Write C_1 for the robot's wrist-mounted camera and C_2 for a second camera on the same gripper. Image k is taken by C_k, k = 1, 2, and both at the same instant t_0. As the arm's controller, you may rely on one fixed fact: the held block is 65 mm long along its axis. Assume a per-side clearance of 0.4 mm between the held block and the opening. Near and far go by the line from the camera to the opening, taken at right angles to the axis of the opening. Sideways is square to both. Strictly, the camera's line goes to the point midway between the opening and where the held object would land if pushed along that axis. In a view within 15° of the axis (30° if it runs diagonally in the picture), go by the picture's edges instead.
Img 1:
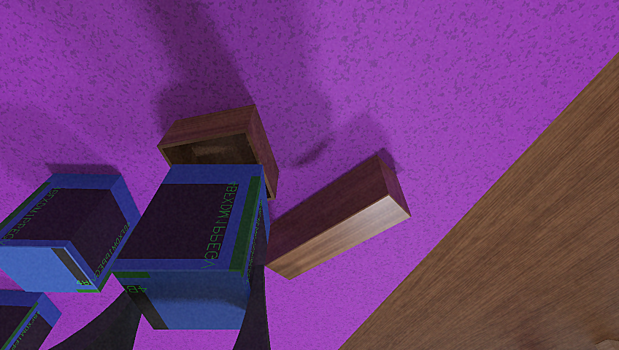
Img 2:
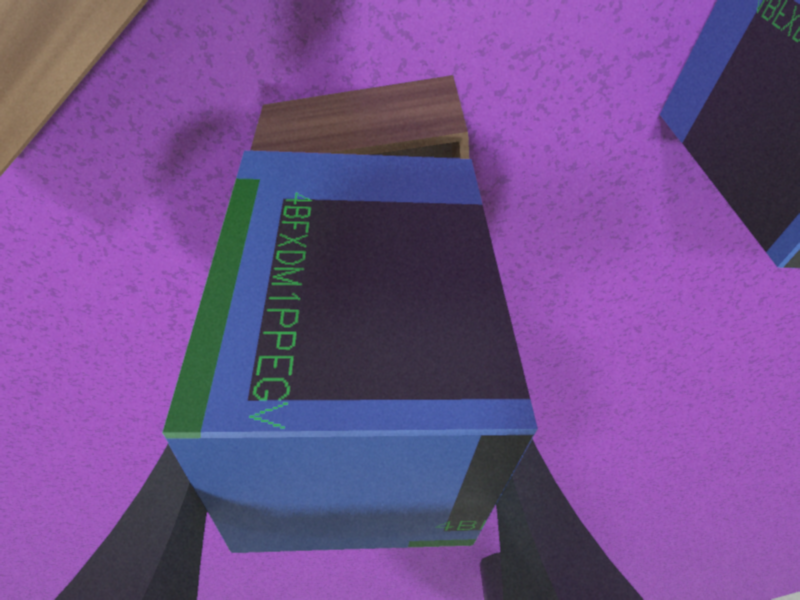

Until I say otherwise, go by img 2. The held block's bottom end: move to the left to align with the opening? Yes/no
No

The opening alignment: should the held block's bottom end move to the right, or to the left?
Right

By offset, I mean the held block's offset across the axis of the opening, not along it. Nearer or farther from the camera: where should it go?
farther

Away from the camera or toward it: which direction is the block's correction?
Away from the camera.

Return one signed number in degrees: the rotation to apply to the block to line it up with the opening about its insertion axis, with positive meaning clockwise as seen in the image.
-12

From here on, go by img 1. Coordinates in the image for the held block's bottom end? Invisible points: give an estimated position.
(225, 196)

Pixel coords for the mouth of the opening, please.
(220, 174)

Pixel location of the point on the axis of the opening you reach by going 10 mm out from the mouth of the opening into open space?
(216, 185)

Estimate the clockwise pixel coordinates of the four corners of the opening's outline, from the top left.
(161, 148), (245, 132), (271, 197), (200, 209)

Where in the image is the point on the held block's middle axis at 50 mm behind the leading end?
(201, 272)

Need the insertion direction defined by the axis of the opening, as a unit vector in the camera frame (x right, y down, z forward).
[0.00, -0.63, 0.78]

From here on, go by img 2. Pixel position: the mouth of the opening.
(375, 233)

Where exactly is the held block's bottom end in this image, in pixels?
(358, 238)

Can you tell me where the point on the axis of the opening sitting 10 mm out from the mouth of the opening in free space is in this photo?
(375, 258)

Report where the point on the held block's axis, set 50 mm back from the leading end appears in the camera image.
(356, 421)

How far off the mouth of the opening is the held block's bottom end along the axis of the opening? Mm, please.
11 mm

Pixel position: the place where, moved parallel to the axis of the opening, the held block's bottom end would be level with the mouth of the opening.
(359, 210)

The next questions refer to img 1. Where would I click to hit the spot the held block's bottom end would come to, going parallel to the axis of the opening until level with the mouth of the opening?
(229, 184)
